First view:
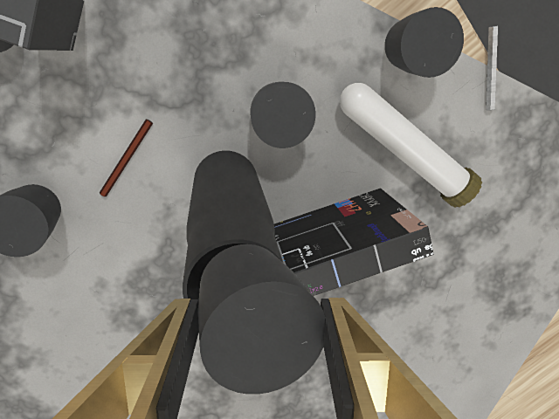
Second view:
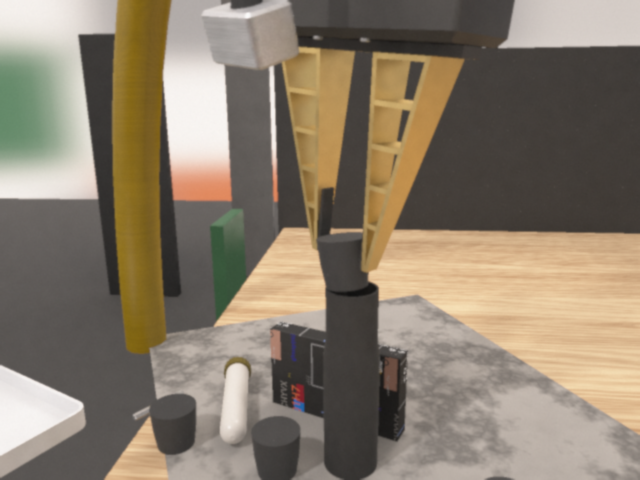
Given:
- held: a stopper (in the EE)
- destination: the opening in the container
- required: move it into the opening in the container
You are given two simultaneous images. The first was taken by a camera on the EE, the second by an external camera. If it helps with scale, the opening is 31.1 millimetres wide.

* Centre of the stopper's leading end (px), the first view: (242, 283)
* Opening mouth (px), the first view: (236, 288)
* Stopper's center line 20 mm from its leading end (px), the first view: (256, 317)
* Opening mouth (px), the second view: (352, 287)
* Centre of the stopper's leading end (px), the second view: (346, 285)
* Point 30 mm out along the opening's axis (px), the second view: (352, 241)
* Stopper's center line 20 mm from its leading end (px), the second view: (344, 254)
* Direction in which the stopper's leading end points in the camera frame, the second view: [0.10, 0.98, 0.17]
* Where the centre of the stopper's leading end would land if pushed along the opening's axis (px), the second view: (346, 288)
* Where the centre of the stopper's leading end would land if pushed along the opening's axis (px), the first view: (242, 280)

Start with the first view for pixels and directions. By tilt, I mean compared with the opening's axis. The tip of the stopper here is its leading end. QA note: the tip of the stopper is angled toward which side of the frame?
Left

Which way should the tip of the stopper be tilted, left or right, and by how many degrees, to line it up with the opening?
Right, 7 degrees

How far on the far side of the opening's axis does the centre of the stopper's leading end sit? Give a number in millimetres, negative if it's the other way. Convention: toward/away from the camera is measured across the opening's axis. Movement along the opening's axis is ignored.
-2.4

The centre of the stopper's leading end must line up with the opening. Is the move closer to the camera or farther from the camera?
Farther

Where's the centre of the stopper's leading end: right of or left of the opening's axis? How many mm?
2.2 mm right

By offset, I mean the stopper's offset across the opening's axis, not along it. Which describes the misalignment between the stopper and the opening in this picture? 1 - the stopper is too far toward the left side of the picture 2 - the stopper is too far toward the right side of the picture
2

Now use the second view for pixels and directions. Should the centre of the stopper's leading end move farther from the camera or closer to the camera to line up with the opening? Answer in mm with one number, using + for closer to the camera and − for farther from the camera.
-0.5
